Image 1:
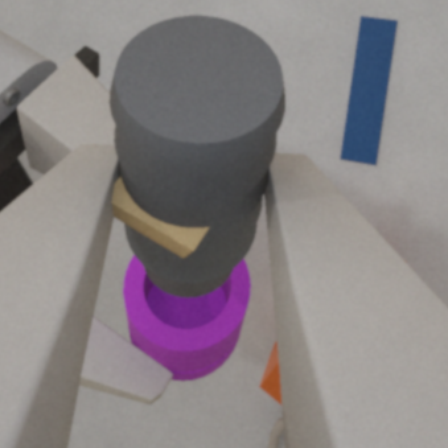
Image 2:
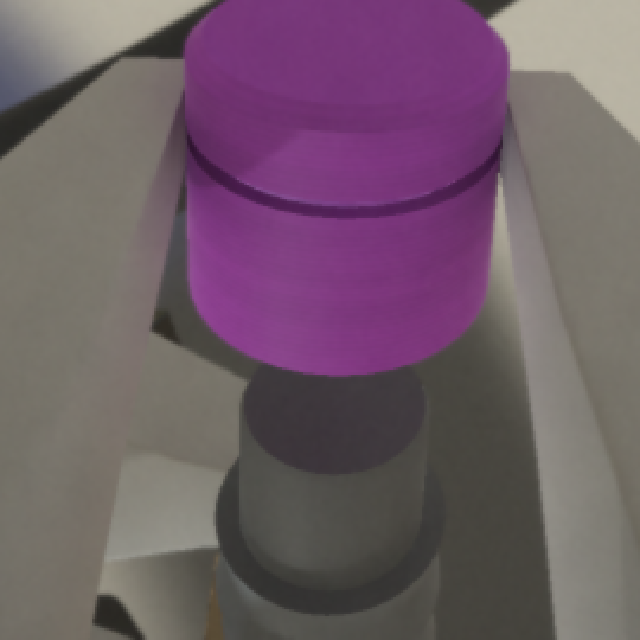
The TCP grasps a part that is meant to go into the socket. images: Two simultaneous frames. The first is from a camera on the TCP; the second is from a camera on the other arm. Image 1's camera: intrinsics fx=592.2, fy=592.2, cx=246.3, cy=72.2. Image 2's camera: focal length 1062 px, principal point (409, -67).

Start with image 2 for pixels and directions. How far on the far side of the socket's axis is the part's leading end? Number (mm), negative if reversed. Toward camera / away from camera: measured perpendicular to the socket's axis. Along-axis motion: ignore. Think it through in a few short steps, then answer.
Image 2: tip at (335, 399), socket at (340, 265)
Image 1: tip at (189, 251), socket at (187, 283)
Let g be the gap along the axis, d the offset away from image 2's camera, and s the offset to the right in image 2
s ≈ 0.0 mm
In image 2 it looks 12.6 mm out along the axis: 0.79 g - 0.62 d = 12.6
In image 1 it looks 0.0 mm across the axis (right is positive): 0.87 d + 0.49 s = 0.0
Solving: g = 15.9 mm, d = 0.0 mm
So: 0.0
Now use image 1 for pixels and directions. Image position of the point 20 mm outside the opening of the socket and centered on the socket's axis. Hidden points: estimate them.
(190, 242)
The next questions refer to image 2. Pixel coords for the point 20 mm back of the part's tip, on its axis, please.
(329, 548)
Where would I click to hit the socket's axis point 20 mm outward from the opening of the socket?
(333, 431)
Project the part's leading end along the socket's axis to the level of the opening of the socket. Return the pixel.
(340, 265)
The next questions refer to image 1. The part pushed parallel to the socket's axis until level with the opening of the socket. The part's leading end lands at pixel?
(187, 283)
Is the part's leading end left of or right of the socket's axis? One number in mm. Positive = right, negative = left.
0.0
